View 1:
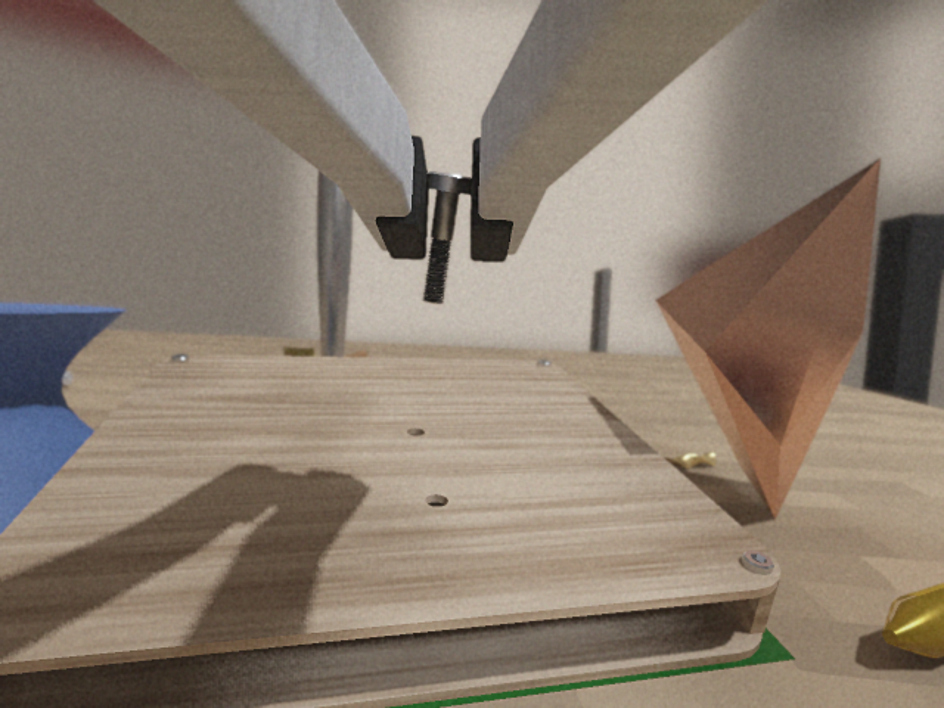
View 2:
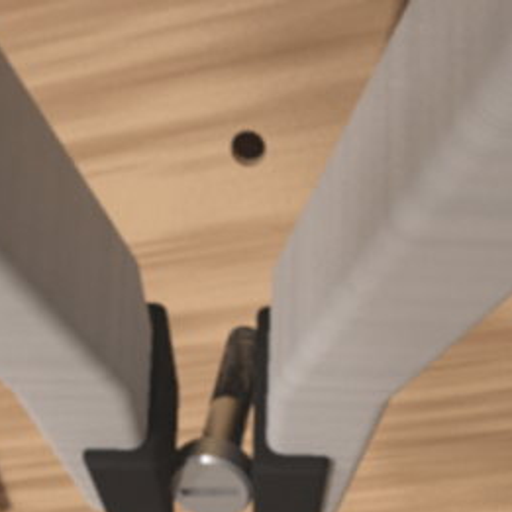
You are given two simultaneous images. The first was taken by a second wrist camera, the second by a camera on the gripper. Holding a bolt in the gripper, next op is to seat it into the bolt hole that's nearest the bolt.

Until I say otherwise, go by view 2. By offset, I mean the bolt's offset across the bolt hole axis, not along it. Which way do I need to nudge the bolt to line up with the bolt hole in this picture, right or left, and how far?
Left, 3.3 mm
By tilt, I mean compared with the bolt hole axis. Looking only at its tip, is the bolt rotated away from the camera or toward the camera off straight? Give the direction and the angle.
Toward the camera, 2°
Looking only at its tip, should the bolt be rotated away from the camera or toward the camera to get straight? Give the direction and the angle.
Away from the camera, 2°
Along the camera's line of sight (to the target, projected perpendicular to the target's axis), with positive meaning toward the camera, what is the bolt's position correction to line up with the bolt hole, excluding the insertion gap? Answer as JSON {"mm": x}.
{"mm": -0.6}
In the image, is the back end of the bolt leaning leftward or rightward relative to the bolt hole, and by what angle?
Leftward, 3°
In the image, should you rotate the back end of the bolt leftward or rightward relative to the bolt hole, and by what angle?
Rightward, 3°
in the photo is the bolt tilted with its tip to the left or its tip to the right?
right
